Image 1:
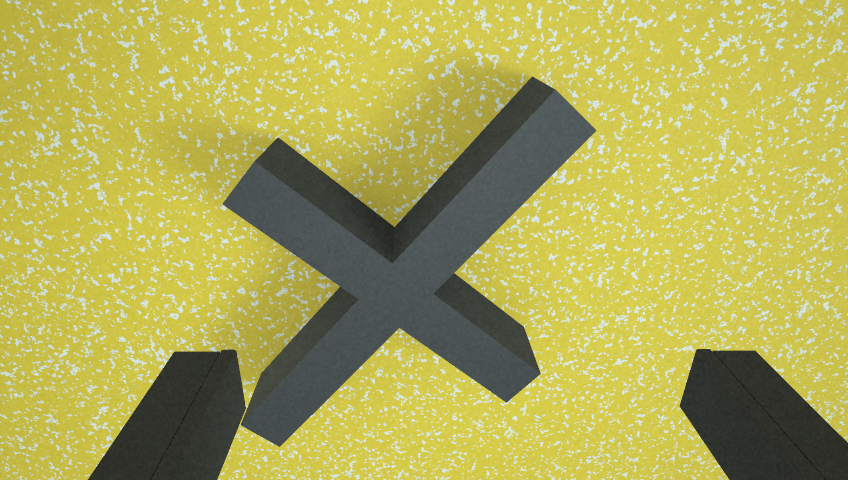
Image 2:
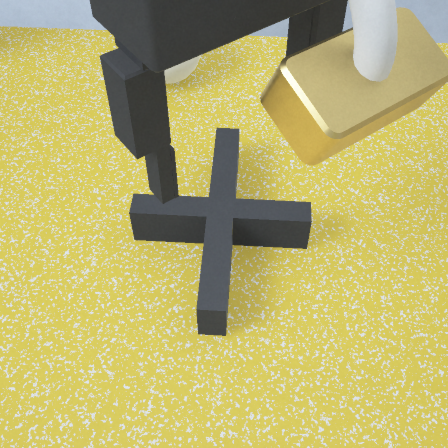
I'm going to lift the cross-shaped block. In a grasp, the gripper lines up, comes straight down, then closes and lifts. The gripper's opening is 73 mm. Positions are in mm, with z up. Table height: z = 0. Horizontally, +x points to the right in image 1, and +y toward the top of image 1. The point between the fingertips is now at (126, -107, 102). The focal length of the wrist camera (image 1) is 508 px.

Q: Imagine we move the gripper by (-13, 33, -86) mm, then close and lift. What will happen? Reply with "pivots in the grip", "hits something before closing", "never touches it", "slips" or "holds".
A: hits something before closing

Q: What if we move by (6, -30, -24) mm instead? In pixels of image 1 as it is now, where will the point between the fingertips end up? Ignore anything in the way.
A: (477, 412)

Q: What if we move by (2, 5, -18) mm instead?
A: (468, 296)

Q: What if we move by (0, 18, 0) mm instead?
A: (471, 282)

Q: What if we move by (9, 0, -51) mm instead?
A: (482, 244)

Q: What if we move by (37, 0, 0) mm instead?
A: (688, 374)

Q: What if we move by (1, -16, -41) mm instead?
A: (450, 317)

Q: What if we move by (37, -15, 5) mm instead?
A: (688, 463)

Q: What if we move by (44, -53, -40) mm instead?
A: (602, 430)
